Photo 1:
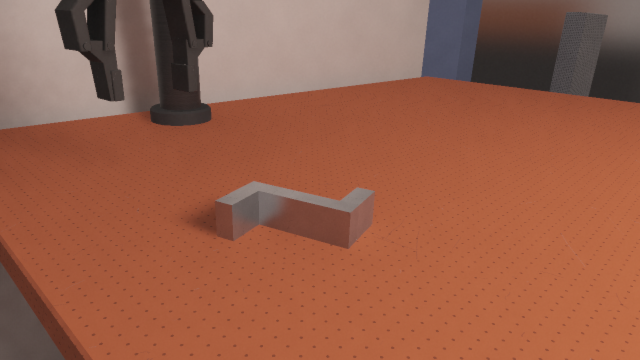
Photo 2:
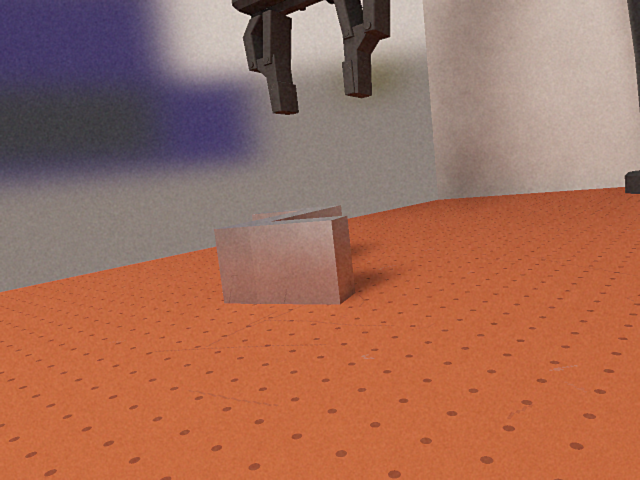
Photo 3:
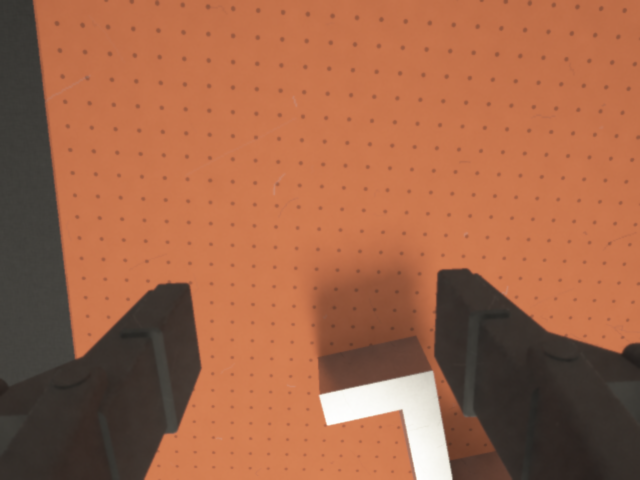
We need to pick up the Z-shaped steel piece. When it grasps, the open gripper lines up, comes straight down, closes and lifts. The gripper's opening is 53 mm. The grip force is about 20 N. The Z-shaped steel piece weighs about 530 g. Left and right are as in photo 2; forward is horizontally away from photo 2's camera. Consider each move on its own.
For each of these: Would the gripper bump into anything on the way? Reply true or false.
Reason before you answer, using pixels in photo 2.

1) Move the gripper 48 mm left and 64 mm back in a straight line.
Path of the gripper's tip: (320, 104) to (234, 94)
Height above the table: 96 mm to 96 mm
Nothing is in the way.
Answer: false

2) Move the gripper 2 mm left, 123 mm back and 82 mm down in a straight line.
Path of the gripper's tip: (320, 104) to (337, 245)
Height above the table: 96 mm to 13 mm
After 121 mm, a finger hits the Z-shaped steel piece at (294, 211).
Answer: true
